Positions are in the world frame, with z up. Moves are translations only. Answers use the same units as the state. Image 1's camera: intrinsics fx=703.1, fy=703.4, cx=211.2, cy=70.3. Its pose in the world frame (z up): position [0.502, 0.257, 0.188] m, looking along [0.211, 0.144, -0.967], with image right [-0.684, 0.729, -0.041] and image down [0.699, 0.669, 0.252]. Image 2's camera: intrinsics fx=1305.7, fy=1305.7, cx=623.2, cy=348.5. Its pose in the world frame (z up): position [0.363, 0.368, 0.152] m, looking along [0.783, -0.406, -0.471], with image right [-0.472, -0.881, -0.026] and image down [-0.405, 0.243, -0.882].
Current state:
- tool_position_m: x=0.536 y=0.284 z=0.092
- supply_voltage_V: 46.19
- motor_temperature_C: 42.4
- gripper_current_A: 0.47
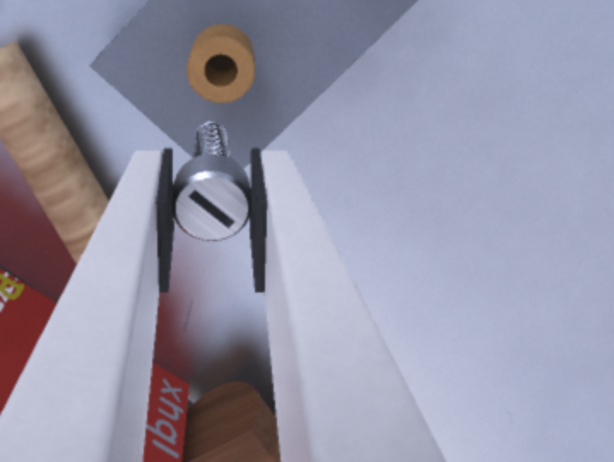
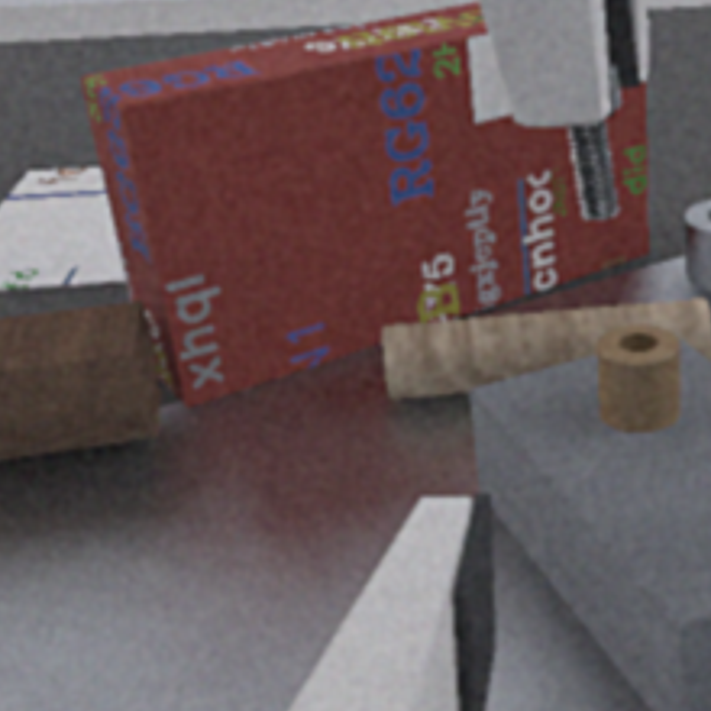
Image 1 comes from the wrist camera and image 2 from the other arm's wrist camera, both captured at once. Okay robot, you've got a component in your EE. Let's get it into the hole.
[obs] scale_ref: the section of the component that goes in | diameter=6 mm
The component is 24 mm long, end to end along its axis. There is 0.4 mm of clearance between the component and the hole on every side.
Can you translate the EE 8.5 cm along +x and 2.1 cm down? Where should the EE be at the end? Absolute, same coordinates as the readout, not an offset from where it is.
x=0.621 y=0.284 z=0.071
